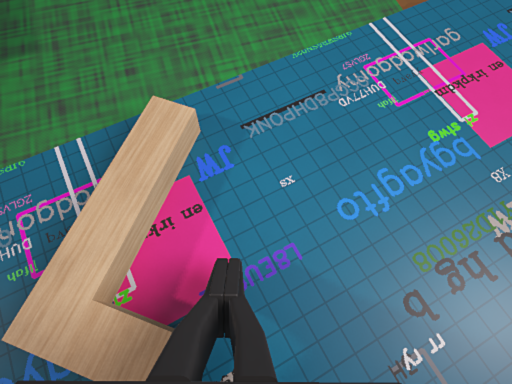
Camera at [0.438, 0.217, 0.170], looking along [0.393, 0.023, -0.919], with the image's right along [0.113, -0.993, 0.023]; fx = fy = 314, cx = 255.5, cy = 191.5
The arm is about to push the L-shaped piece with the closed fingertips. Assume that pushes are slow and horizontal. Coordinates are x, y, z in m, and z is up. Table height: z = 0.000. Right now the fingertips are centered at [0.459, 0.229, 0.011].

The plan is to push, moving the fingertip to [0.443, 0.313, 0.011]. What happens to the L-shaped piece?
It slides, and turns clockwise by about 40° (seen from above).
